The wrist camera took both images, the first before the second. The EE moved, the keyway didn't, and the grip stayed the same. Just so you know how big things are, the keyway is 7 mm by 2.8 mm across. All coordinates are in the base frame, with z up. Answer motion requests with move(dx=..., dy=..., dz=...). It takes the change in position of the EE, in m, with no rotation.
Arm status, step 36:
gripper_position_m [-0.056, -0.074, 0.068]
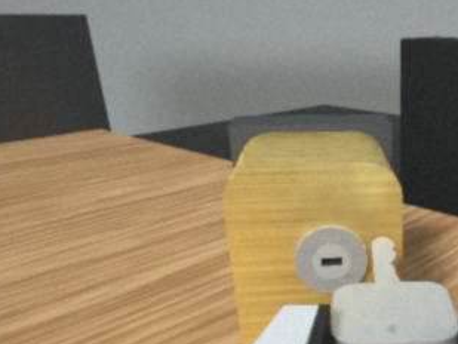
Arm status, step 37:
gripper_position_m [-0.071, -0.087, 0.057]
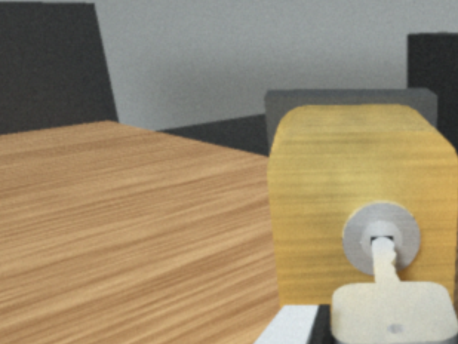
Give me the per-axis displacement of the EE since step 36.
[-0.015, -0.013, -0.011]
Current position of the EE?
[-0.071, -0.087, 0.057]
